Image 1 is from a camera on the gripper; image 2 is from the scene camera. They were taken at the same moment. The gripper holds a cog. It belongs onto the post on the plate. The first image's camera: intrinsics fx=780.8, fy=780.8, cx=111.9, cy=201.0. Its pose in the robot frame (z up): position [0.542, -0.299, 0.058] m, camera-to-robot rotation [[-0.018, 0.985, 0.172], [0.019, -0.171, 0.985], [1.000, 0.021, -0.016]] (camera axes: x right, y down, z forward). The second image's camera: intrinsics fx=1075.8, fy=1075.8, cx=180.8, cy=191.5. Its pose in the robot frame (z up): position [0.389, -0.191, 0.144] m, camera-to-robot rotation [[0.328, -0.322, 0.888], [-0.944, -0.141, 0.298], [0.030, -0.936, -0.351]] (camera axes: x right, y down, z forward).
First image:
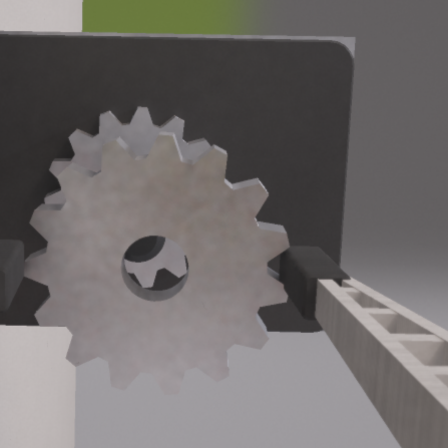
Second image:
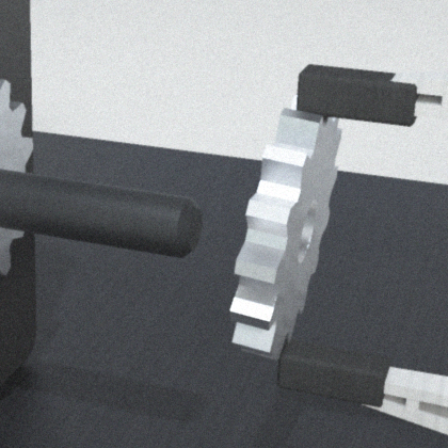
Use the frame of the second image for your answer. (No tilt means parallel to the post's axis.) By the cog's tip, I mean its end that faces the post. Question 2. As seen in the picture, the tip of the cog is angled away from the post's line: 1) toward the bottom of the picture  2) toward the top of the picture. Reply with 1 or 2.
2
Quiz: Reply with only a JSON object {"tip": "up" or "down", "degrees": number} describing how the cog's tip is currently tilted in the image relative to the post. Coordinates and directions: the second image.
{"tip": "up", "degrees": 5}
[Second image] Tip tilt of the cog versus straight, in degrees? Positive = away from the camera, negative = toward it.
-2°
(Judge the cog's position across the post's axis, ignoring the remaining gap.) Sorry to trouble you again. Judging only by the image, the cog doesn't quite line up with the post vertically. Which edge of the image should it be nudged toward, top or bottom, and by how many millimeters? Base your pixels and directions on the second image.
Bottom, 3.7 mm
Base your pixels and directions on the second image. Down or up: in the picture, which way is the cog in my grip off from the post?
up
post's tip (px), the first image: (138, 237)
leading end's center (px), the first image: (156, 259)
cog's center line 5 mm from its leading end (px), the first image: (155, 265)
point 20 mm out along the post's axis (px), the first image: (139, 259)
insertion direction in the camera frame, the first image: [0.02, -0.17, 0.99]
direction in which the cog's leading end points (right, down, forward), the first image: [0.11, -0.17, 0.98]
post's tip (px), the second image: (195, 229)
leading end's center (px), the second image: (271, 222)
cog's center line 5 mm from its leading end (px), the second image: (296, 228)
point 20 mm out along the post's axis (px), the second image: (293, 245)
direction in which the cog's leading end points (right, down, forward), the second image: [-0.94, -0.22, 0.27]
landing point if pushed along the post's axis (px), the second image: (198, 211)
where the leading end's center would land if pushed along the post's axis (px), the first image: (154, 242)
